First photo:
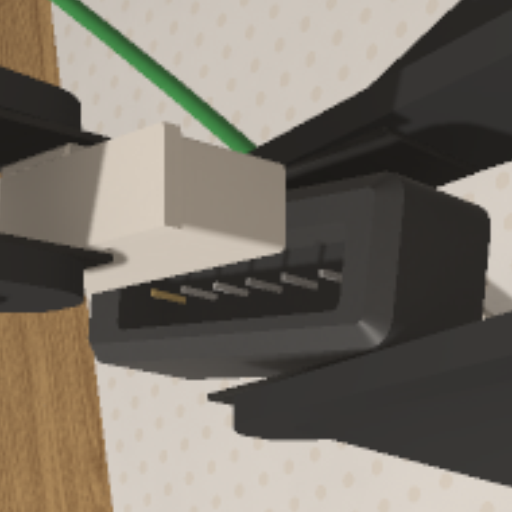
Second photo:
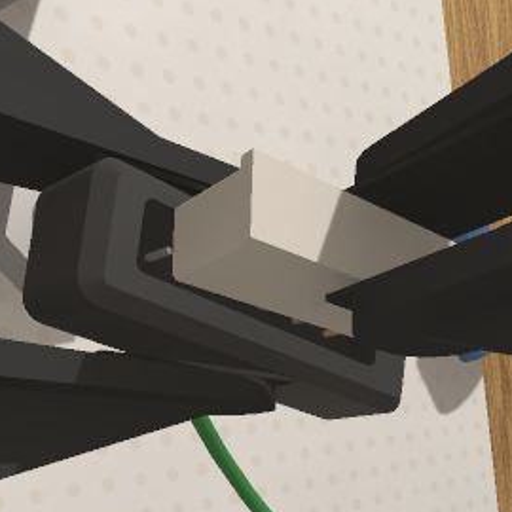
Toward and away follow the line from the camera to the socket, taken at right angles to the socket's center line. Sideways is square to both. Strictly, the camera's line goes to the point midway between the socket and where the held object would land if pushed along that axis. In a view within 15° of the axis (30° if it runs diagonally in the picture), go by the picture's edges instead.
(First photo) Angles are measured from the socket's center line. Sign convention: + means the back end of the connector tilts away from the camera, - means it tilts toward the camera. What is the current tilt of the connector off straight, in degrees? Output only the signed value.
-4

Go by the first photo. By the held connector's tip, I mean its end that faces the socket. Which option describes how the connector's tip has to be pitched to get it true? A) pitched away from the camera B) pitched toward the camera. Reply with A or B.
B

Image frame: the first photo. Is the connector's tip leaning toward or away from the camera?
It's leaning away from the camera.

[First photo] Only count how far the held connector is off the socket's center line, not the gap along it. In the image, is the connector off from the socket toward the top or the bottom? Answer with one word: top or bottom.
top

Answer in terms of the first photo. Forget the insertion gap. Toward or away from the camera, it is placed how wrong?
Too much toward the camera

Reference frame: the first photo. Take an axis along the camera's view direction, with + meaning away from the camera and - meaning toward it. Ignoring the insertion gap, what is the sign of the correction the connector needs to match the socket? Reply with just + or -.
+

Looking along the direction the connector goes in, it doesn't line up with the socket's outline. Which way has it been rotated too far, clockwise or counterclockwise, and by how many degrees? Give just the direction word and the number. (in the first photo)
counterclockwise 4

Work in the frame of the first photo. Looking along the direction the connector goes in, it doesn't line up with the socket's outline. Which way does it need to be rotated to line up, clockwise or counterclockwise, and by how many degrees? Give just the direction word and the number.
clockwise 4

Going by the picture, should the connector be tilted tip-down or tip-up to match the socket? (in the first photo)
tip-down

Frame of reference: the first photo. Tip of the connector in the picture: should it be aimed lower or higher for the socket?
lower
